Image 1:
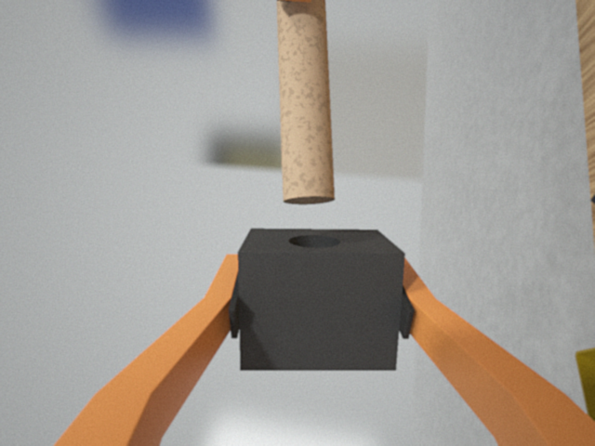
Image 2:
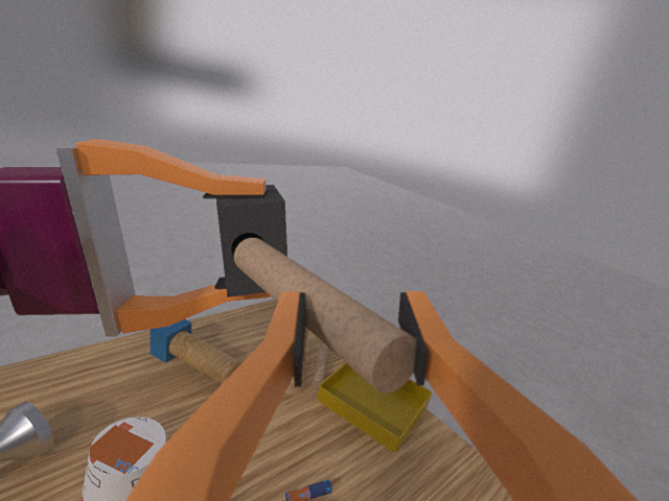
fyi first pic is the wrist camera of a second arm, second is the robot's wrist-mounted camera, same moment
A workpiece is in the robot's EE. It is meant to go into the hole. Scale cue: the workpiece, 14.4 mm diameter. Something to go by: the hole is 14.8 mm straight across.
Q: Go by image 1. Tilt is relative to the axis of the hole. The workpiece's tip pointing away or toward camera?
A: toward
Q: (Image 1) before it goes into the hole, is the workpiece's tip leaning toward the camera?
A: yes
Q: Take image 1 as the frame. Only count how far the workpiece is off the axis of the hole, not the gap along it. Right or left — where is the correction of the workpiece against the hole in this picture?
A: Right
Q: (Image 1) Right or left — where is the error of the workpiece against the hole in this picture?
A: Left
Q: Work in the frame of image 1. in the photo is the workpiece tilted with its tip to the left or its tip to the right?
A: right
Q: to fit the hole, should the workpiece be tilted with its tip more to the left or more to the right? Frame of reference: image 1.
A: left
